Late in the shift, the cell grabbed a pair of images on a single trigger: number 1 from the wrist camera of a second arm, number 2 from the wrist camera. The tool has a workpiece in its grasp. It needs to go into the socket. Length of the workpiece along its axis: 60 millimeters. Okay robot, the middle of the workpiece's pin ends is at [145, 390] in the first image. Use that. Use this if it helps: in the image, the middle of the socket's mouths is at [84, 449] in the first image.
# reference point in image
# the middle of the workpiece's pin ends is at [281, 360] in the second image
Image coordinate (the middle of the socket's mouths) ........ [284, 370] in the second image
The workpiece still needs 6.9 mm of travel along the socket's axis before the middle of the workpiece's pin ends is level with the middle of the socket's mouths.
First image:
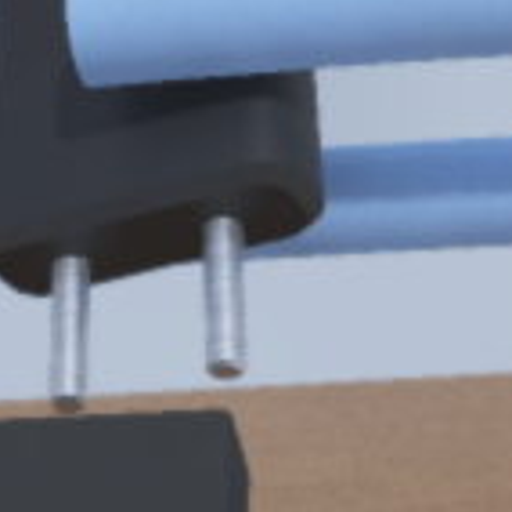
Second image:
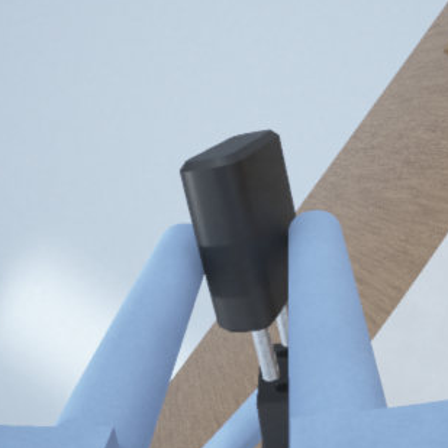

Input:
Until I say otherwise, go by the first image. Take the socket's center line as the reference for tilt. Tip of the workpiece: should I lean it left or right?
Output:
Left.

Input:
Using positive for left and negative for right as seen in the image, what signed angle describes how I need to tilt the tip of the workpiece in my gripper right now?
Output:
3.9°
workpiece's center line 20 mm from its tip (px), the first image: [145, 232]

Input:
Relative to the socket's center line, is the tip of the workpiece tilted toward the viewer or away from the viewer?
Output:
away
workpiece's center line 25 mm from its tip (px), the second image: [261, 276]

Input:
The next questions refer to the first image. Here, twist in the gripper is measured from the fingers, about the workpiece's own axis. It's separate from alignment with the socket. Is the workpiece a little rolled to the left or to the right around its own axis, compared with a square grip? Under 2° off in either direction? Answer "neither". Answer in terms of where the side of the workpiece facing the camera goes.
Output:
left
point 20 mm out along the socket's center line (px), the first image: [99, 293]
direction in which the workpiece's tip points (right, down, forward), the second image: [0.20, 0.96, 0.18]

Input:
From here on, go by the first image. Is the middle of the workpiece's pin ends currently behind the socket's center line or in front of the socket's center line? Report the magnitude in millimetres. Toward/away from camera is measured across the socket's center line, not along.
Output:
1.6 mm in front

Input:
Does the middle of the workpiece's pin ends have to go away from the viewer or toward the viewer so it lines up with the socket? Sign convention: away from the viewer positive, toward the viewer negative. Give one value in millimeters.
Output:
1.6
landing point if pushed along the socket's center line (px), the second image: [284, 381]
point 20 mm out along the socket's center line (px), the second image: [276, 308]
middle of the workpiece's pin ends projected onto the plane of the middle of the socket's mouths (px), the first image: [141, 446]

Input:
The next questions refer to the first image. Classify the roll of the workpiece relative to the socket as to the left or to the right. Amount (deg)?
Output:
14.3° left

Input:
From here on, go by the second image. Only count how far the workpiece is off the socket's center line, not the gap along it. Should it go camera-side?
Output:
No.
